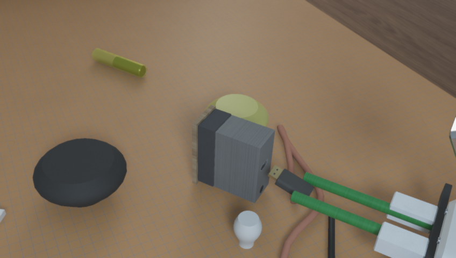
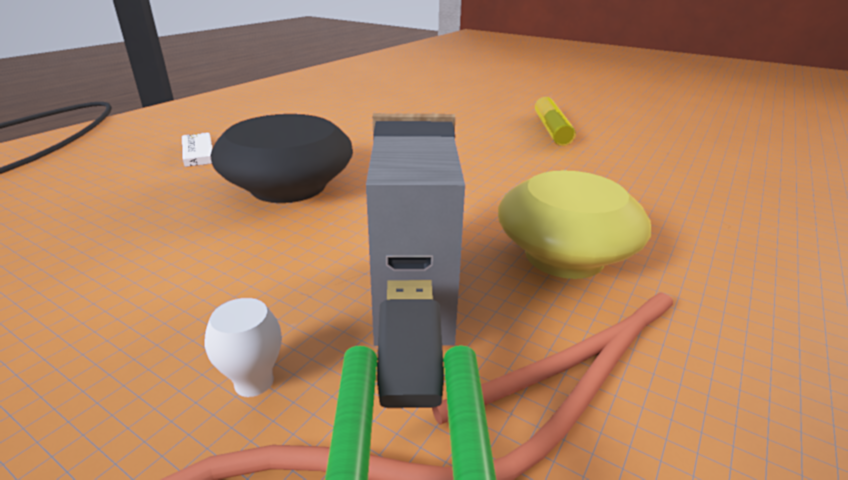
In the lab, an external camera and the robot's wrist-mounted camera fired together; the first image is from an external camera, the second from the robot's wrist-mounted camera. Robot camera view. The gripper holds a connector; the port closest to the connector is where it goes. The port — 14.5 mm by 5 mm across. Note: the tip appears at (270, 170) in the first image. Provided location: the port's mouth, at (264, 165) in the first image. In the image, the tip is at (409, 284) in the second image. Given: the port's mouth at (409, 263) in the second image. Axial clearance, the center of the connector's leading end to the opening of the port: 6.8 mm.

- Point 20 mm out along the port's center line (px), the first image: (285, 172)
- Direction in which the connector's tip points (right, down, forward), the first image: [-0.84, -0.51, 0.18]
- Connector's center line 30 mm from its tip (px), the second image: (410, 368)
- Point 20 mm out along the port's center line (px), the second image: (409, 300)
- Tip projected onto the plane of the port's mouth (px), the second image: (409, 272)
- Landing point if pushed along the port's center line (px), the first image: (263, 168)
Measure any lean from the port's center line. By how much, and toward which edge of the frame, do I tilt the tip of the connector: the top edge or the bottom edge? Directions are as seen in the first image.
11° toward the bottom edge
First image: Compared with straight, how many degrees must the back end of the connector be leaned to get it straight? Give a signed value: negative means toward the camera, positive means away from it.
-11°
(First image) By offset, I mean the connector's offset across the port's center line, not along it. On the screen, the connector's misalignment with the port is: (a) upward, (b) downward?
(b) downward
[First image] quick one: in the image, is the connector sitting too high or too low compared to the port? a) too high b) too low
b
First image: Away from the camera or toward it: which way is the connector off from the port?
away
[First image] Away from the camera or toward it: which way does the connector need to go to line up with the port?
toward
